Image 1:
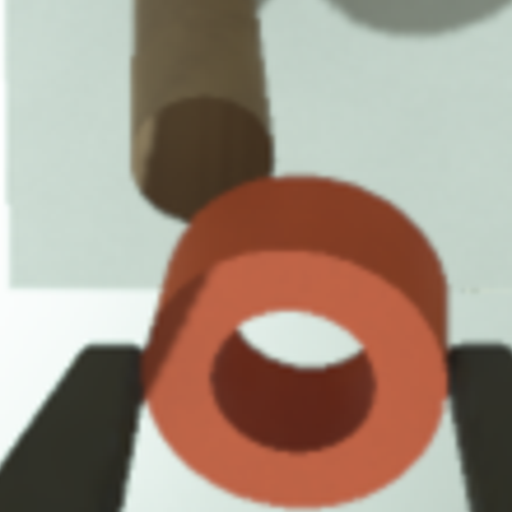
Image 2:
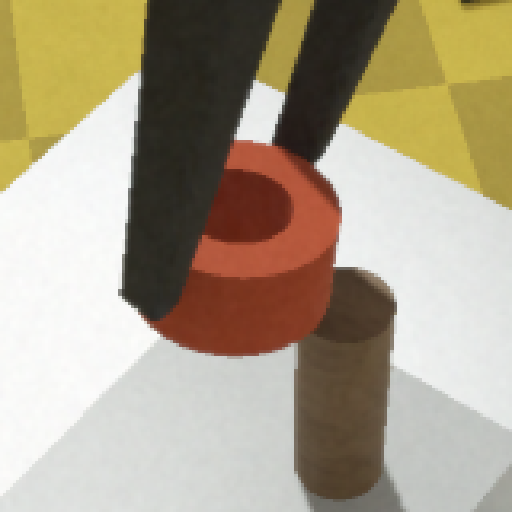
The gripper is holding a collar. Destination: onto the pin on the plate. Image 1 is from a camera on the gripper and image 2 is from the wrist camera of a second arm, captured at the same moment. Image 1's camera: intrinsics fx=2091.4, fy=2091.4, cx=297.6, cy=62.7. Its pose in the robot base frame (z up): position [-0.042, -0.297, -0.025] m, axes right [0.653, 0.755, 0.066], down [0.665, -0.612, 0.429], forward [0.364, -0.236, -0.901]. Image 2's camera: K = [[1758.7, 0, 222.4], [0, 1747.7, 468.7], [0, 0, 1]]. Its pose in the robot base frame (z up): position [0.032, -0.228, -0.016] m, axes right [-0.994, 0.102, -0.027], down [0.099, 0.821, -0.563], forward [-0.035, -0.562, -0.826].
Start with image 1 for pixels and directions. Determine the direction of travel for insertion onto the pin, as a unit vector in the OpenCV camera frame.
[-0.07, -0.43, 0.90]

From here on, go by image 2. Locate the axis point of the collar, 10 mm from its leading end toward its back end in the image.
[236, 210]

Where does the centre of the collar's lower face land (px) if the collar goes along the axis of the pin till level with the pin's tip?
[229, 308]

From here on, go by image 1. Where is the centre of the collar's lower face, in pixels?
[306, 299]

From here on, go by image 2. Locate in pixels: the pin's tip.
[346, 304]

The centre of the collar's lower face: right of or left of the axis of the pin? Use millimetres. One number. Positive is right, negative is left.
-12

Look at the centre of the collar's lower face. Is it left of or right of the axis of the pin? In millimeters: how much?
left, 12 mm

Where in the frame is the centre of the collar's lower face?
[228, 287]

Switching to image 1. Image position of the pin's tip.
[203, 161]

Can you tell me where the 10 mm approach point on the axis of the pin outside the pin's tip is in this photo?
[206, 233]

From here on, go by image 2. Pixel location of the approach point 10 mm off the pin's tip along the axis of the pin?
[349, 238]

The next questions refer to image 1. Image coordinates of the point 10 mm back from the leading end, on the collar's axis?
[293, 378]

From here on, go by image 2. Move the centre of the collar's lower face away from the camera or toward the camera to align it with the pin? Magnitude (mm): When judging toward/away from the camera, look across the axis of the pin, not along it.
away, 1 mm

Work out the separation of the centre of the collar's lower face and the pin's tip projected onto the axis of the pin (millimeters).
3 mm

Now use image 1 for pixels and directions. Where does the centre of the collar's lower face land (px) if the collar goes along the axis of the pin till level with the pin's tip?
[303, 275]

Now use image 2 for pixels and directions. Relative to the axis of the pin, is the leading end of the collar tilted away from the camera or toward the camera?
toward

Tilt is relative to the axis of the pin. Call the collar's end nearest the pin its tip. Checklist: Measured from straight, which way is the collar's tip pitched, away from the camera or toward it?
The tip is pitched 7° toward the camera.

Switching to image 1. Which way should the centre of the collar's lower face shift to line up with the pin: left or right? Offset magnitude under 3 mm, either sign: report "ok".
left

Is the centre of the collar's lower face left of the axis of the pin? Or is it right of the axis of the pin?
right

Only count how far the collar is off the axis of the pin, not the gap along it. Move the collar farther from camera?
No

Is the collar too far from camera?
Yes
